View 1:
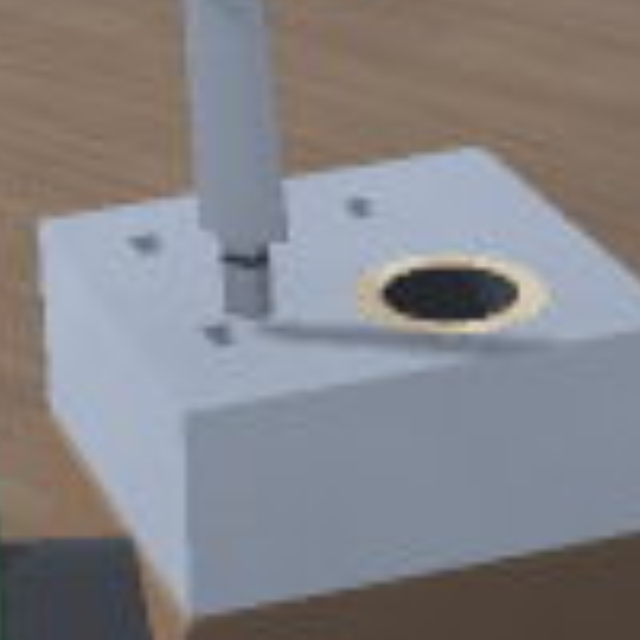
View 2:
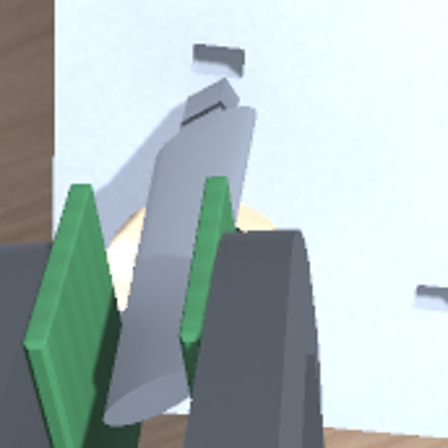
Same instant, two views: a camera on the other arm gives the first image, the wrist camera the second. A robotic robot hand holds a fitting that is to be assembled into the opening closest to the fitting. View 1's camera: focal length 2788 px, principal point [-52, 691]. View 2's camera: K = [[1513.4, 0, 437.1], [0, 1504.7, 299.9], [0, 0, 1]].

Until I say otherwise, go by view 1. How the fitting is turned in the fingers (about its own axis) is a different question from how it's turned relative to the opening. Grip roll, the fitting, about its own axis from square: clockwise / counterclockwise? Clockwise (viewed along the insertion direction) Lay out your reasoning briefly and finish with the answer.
Across its tip, its midline runs from [232, 309] to [267, 317]
Square in the fingers, that would run from [239, 306] to [260, 320]
So it's rolled about 26° counterclockwise
=> Counterclockwise
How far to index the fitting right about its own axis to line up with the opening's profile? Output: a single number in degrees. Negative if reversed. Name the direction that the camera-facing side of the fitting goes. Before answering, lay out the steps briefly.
Across its tip, its midline runs from [232, 309] to [267, 317]
Matched to the opening, that would run from [242, 305] to [256, 321]
So it's rolled about 37° right
=> -37
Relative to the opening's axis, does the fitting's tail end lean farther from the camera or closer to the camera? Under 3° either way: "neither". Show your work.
If it were straight, the fitting would be seen about 65° from end-on
It's seen about 64° from end-on
Its tail end leans 65 - 64 = 1° closer to the camera, so its tip points farther from the camera
=> neither
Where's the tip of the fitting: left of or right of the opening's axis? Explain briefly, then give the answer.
Tip at [249, 313], opening at [222, 334]
Gap along the axis ≈ 1.7 mm
Pushed straight in, it lands at [250, 329]
Its miss has a component of 27.9 px right
Scale that way ≈ 10.8 px/mm
Offset = 27.9 / 10.8 = 2.6 mm
=> Right
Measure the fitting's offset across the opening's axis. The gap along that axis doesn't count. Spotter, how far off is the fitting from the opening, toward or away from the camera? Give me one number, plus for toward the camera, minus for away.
-0.8 mm
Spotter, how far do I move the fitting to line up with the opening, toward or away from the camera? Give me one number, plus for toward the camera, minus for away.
+0.8 mm
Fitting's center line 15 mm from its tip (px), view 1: [237, 162]
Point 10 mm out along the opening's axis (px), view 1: [220, 234]
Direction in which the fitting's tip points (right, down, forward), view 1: [0.13, 0.83, 0.54]
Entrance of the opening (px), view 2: [218, 61]
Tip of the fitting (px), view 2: [213, 97]
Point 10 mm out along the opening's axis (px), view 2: [208, 114]
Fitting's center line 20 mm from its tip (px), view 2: [192, 203]
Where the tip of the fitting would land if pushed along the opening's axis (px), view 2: [215, 88]
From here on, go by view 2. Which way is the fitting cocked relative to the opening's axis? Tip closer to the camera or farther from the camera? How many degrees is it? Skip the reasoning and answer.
4° farther
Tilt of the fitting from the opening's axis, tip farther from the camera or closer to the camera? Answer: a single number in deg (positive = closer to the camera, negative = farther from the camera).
-4
